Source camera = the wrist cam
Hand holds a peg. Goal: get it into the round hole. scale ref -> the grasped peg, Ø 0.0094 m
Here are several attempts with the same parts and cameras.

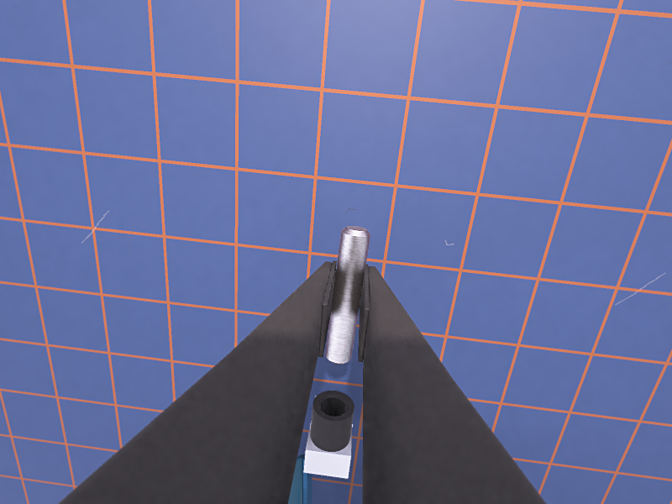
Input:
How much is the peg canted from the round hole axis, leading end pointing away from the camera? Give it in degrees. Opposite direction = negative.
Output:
-2
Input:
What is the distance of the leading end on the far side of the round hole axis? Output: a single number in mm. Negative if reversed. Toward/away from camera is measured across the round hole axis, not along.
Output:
-4.4

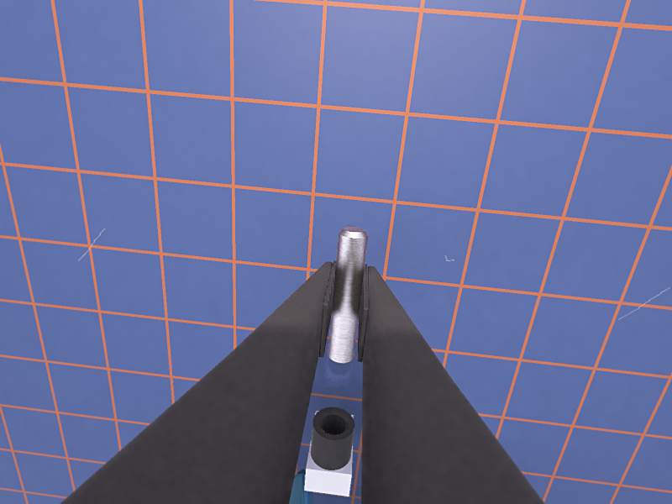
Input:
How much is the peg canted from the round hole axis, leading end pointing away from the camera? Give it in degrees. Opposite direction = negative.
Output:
0
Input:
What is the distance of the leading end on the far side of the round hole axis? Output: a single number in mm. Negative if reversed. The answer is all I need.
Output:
0.0

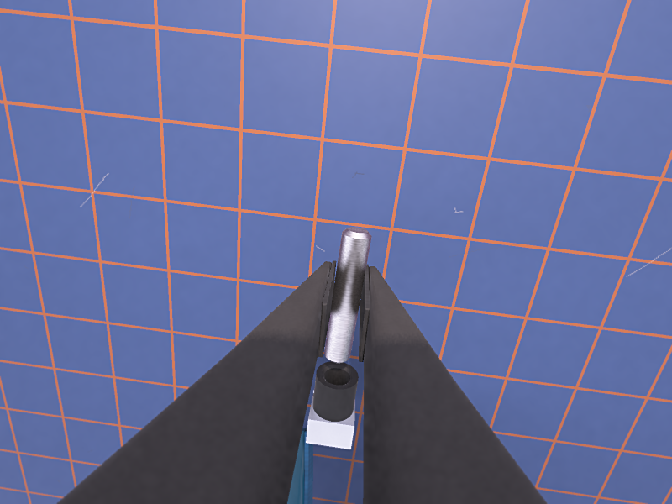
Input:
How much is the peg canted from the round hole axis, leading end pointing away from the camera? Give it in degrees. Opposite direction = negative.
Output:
0
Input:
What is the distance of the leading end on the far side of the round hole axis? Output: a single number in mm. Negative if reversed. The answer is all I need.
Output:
-4.5

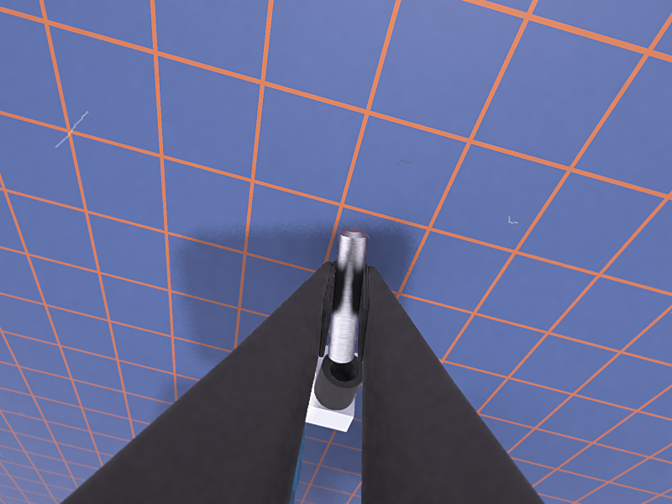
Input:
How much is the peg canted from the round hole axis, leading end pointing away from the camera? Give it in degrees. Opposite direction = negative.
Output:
-14

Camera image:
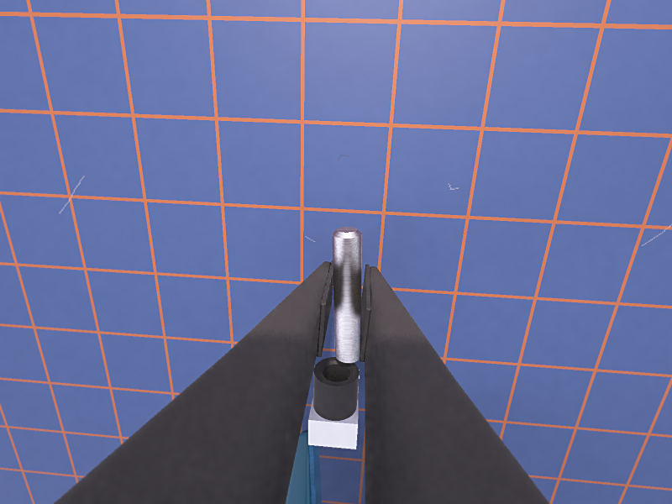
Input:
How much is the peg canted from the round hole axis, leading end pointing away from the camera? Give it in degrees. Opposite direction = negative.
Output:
0
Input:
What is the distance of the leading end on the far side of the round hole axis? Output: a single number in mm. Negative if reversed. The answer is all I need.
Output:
1.8

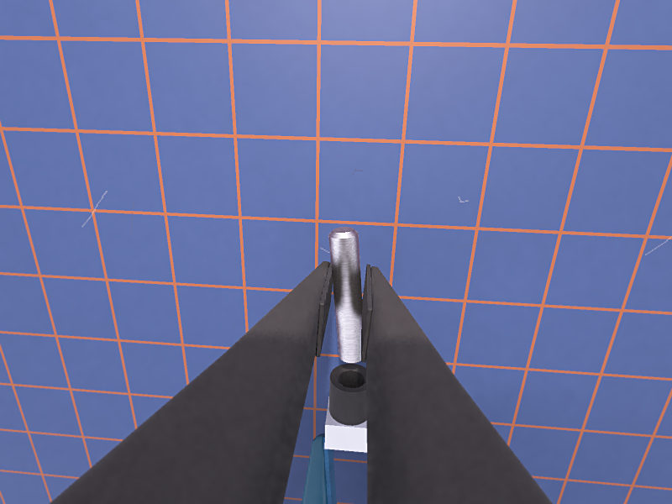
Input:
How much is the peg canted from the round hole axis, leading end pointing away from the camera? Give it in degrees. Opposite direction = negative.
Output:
1
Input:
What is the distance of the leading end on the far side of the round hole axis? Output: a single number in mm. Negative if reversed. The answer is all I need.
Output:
-1.6

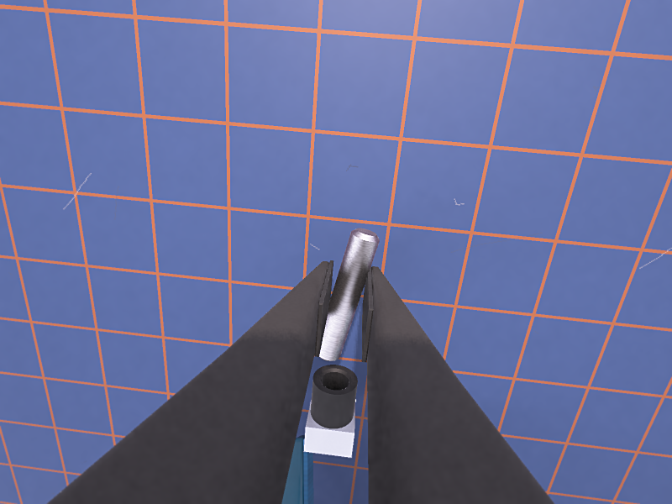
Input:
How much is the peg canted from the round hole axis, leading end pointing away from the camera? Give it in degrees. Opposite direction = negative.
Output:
0
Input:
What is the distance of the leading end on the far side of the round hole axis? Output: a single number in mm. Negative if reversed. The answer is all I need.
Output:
1.9

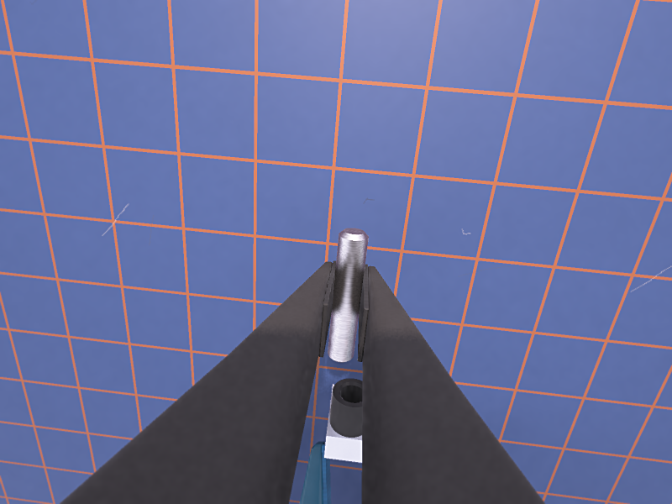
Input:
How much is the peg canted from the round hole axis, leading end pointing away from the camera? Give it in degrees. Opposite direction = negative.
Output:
2
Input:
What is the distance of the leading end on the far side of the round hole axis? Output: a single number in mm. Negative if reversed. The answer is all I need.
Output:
-6.2
